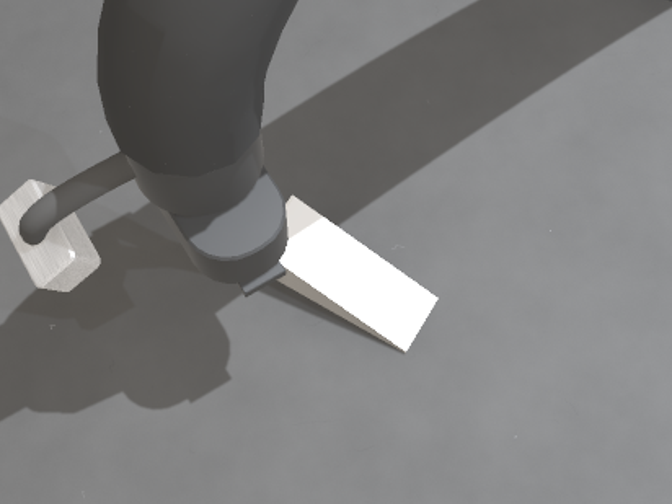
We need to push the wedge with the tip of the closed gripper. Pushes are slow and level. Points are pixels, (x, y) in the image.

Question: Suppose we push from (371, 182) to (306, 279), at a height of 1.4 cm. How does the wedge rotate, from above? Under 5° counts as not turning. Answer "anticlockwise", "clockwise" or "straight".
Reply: anticlockwise
